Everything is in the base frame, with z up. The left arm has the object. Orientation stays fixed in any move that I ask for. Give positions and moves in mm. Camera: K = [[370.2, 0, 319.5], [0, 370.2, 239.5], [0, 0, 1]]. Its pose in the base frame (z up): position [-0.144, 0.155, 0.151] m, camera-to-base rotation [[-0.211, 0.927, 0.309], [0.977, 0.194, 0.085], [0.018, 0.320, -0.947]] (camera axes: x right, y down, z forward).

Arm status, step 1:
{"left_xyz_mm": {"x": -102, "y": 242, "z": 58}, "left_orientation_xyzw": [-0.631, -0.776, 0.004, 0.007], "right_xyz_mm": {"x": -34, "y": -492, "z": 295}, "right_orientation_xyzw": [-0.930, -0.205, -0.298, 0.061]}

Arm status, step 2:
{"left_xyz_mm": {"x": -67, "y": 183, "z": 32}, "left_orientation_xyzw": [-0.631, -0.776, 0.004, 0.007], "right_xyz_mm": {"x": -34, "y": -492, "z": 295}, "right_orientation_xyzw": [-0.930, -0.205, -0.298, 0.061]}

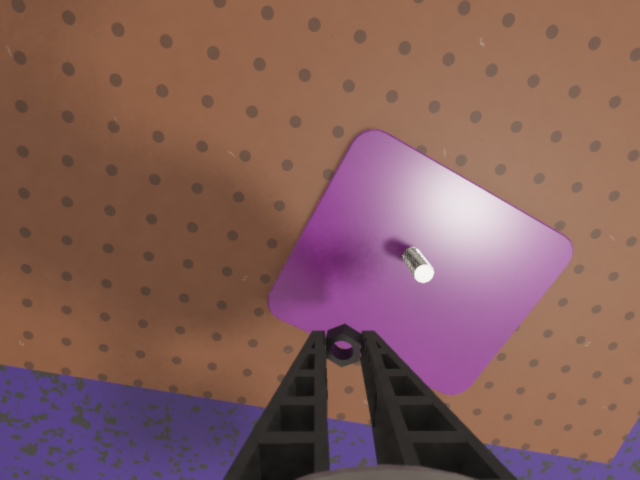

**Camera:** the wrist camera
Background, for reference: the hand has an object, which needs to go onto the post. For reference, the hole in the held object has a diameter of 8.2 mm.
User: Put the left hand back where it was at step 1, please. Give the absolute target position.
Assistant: {"x": -102, "y": 242, "z": 58}
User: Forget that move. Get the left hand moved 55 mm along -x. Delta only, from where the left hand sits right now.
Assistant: {"x": -55, "y": 0, "z": 0}
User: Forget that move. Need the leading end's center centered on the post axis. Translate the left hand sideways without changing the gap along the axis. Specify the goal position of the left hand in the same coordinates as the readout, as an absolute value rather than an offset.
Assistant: {"x": -95, "y": 209, "z": 32}
